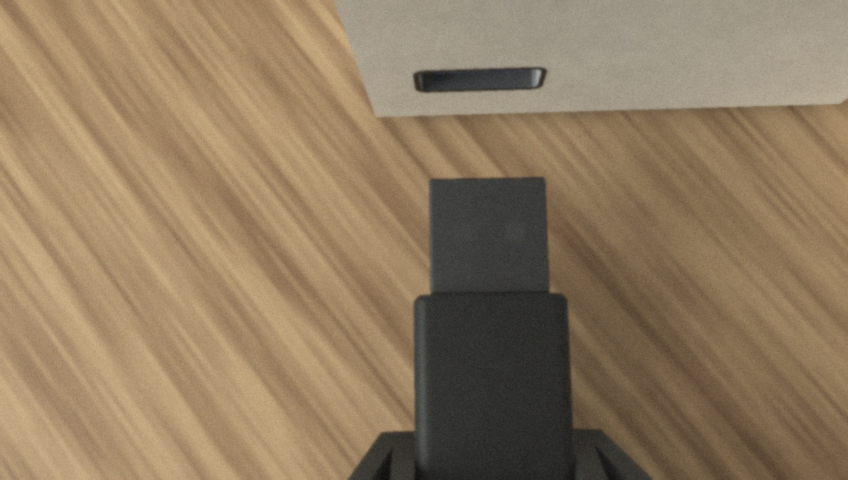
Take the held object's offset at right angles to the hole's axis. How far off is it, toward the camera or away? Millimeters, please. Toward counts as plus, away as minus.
-1 mm

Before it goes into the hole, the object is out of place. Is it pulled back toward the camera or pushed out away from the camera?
Pushed out

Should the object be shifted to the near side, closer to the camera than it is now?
Yes
